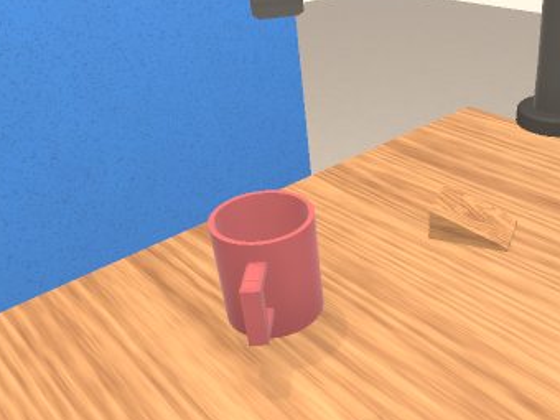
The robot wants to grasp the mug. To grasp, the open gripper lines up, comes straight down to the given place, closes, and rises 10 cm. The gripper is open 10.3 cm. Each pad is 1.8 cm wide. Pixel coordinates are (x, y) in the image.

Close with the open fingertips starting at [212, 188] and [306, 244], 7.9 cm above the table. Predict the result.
The fingers miss it, and close on air.
